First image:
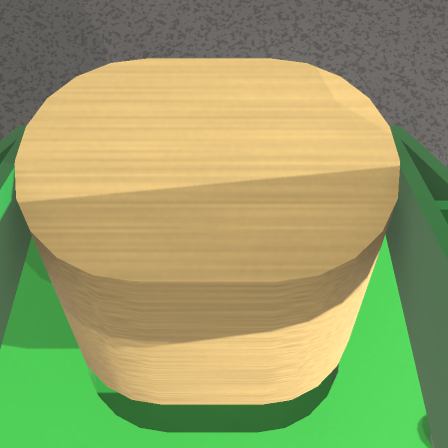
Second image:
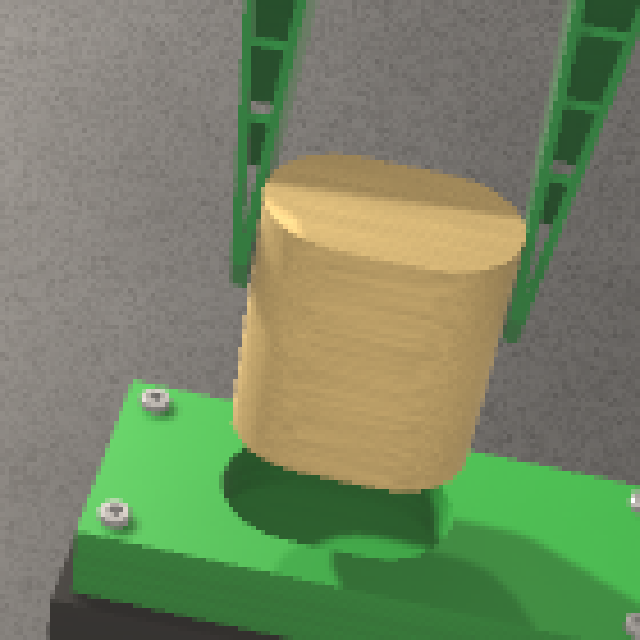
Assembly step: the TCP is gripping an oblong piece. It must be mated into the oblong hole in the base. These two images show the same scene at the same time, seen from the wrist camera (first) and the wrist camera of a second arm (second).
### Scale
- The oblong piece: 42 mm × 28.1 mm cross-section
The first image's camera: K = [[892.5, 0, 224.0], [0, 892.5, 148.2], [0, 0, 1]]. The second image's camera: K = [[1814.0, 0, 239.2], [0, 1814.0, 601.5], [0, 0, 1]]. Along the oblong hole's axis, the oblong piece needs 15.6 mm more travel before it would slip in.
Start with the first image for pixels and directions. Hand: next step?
It's lined up and straight, so slide it straight in.
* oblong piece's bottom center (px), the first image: (212, 311)
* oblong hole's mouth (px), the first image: (213, 345)
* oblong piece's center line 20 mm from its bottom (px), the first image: (210, 256)
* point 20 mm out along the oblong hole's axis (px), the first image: (211, 299)
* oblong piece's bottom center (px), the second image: (350, 429)
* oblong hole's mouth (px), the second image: (337, 496)
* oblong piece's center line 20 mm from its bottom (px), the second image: (369, 337)
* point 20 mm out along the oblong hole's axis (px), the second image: (354, 410)
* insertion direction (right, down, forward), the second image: [-0.11, 0.70, 0.70]
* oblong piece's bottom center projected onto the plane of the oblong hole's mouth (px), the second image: (336, 496)
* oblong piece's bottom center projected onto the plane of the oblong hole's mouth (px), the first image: (213, 345)
